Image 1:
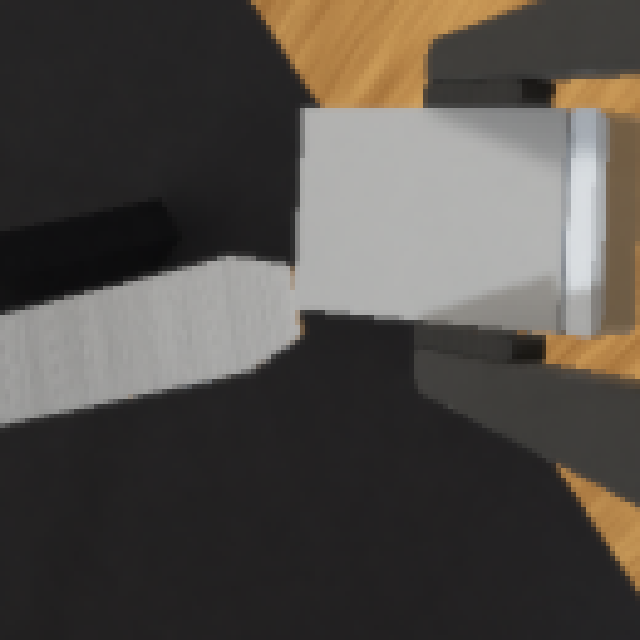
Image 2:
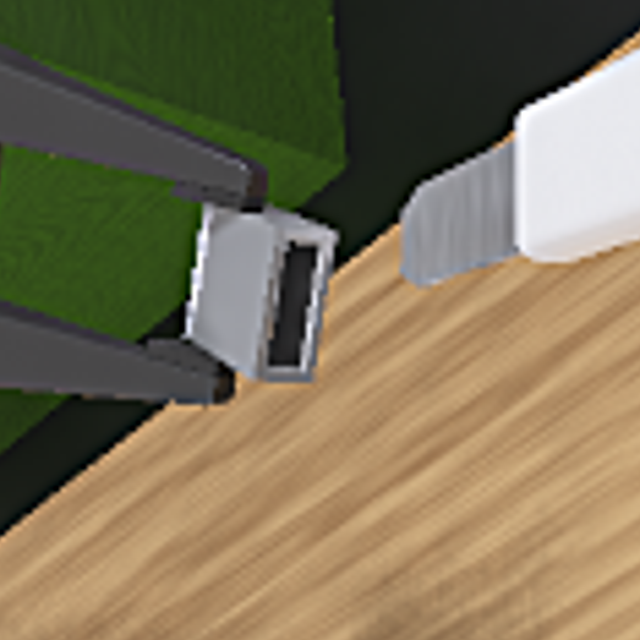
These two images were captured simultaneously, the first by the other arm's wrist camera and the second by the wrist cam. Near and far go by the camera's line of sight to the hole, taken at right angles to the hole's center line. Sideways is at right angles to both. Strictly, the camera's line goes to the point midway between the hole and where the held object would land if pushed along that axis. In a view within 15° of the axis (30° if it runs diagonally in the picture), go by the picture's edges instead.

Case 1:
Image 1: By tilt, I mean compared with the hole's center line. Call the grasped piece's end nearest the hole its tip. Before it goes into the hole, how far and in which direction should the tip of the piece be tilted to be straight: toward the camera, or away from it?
4° toward the camera

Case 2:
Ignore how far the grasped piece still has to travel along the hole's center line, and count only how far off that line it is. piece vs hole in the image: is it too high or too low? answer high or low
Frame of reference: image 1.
low

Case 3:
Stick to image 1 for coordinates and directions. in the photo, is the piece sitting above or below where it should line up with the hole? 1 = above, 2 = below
2

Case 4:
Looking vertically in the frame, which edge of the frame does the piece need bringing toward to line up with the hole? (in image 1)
The top edge

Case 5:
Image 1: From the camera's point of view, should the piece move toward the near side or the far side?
Toward the near side.

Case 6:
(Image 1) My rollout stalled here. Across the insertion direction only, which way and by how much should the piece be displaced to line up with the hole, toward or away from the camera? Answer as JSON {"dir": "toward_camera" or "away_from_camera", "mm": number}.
{"dir": "toward_camera", "mm": 10.4}

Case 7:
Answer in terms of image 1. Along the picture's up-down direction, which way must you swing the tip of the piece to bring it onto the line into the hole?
Downward

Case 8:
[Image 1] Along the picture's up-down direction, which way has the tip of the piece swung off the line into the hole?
Upward
